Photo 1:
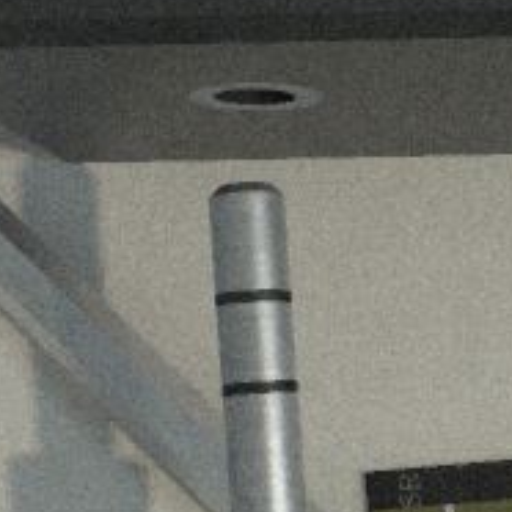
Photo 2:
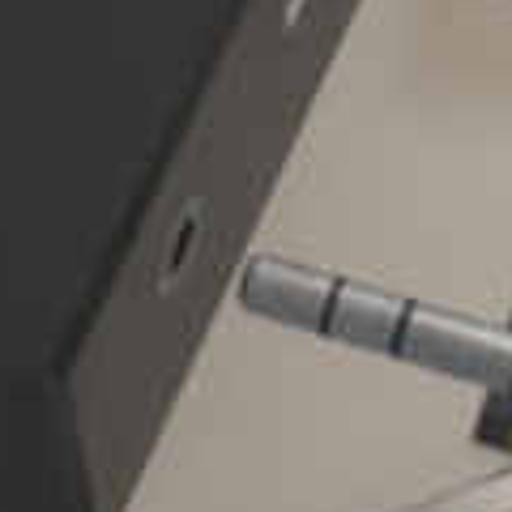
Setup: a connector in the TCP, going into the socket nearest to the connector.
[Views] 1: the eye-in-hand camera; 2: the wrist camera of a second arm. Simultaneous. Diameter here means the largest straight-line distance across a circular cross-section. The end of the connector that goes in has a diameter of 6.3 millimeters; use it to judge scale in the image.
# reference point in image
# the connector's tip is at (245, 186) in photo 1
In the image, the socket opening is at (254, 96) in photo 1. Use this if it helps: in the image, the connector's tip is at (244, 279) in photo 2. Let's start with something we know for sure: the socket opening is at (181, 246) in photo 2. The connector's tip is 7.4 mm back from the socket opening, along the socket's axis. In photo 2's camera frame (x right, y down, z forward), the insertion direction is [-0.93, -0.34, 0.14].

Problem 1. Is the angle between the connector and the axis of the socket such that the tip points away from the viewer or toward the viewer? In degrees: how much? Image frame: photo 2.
toward, 0.9°
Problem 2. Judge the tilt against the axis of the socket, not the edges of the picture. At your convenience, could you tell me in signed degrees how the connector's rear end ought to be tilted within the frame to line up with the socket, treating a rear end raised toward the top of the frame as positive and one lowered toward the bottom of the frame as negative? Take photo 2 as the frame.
-2.8°
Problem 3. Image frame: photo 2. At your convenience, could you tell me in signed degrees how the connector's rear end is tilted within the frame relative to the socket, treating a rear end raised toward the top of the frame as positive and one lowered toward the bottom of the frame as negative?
+2.8°
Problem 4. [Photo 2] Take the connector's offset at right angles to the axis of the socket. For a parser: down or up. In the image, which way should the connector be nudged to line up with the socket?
up
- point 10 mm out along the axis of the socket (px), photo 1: (257, 217)
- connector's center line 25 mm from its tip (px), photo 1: (267, 484)
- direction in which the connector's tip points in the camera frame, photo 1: [-0.07, -1.00, -0.03]
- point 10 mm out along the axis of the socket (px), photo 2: (272, 280)
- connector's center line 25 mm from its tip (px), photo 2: (480, 353)
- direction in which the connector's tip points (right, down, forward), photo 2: [-0.95, -0.30, 0.12]
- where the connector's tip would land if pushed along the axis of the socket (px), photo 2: (177, 254)
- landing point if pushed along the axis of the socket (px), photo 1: (243, 97)
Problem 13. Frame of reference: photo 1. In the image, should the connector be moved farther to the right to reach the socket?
Yes
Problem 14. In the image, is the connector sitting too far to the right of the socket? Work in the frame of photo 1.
No
